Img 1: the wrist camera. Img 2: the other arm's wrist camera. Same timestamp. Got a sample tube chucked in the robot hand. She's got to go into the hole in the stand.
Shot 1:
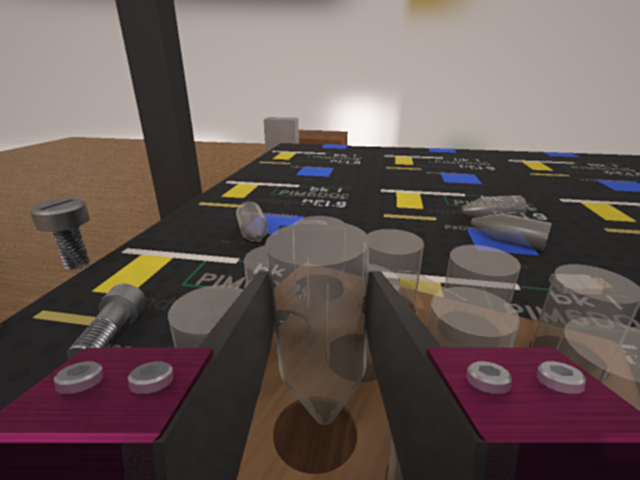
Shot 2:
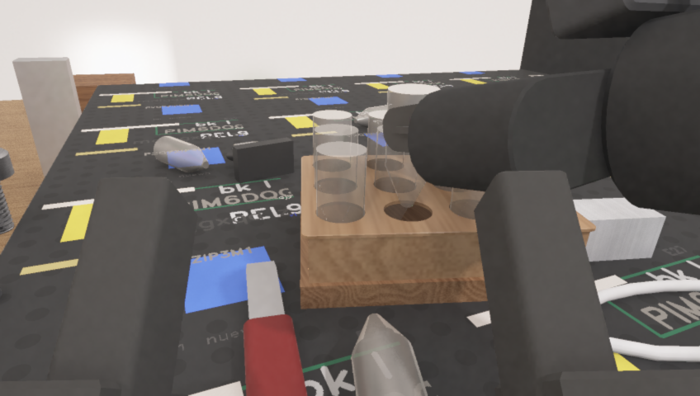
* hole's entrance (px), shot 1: x=315, y=431
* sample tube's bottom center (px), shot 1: x=324, y=416
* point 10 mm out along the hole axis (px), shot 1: x=315, y=410
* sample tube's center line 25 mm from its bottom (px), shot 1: x=322, y=362
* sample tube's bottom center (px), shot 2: x=406, y=204
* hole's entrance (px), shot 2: x=408, y=210
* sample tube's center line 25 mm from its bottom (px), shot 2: x=409, y=165
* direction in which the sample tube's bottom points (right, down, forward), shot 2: [0.00, 0.90, 0.43]
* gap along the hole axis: 0.8 mm
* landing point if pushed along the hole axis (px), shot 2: x=406, y=206
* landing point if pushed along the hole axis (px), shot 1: x=324, y=417
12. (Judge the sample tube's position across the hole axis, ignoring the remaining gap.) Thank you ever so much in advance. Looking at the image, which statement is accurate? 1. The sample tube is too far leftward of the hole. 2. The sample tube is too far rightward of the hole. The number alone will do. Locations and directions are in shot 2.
1
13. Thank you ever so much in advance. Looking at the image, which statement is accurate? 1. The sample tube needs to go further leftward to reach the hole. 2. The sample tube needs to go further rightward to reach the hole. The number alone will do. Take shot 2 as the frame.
2
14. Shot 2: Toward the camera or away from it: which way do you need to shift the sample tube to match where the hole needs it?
Toward
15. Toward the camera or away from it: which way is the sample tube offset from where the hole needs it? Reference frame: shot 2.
Away
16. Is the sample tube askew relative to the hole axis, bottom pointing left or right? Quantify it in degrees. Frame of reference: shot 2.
1 degree right
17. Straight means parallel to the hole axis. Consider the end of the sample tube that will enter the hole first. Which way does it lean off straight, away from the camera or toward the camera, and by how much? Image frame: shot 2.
Away from the camera, 2°
